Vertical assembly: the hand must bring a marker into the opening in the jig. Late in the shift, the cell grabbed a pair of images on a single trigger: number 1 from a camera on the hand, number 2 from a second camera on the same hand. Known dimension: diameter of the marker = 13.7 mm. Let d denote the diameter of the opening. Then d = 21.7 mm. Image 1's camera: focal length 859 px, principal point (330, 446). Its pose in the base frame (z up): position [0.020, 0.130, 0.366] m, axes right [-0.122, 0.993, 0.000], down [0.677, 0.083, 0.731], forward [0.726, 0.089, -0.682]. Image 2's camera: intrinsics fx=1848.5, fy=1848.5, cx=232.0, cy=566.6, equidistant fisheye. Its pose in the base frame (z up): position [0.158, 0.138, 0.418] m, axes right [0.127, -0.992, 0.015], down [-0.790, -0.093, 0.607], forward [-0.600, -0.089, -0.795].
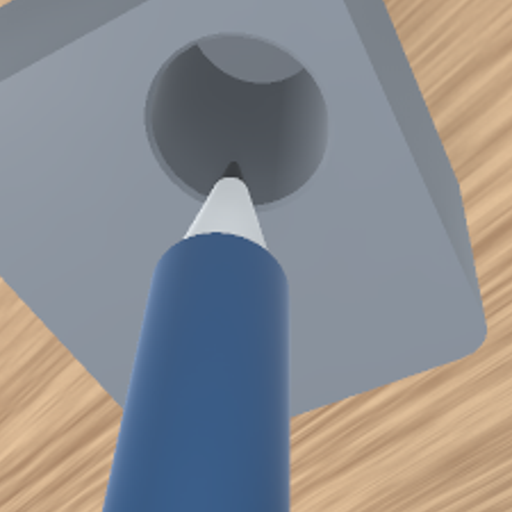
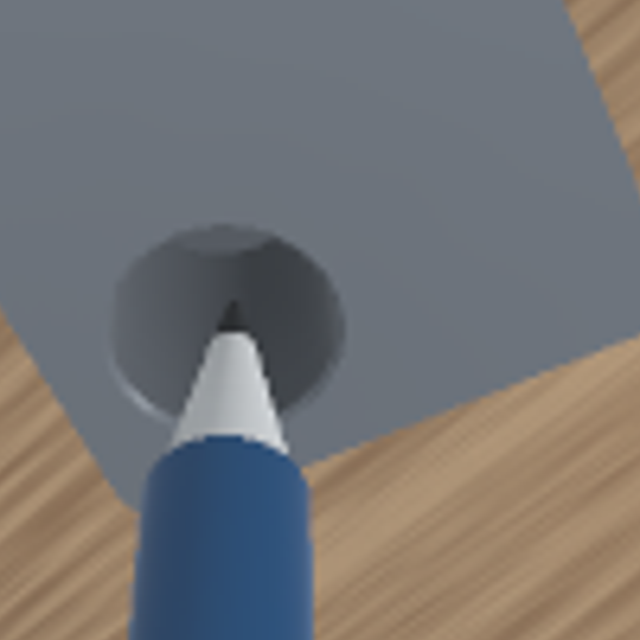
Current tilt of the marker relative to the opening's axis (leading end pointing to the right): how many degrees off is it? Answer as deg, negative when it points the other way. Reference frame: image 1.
-1
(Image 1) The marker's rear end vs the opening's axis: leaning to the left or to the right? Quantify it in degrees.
right, 1°
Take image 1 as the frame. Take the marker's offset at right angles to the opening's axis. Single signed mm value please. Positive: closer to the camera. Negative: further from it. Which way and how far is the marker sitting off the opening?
-4.0
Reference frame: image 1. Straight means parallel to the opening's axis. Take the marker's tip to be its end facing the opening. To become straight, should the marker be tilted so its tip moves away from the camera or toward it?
It should be tilted so its tip moves toward the camera.
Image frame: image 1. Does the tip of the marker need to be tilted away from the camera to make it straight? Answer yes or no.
no
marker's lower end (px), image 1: (233, 166)
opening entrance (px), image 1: (240, 130)
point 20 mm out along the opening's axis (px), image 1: (226, 220)
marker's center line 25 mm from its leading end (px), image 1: (222, 274)
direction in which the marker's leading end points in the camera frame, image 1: [-0.04, -0.68, 0.73]
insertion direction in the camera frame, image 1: [0.00, -0.73, 0.68]
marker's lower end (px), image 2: (234, 306)
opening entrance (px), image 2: (223, 333)
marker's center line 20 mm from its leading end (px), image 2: (228, 437)
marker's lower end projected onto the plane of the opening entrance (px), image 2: (233, 297)
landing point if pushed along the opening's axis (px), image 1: (234, 159)
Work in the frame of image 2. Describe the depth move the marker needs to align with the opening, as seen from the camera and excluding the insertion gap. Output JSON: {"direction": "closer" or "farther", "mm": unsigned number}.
{"direction": "farther", "mm": 3.9}
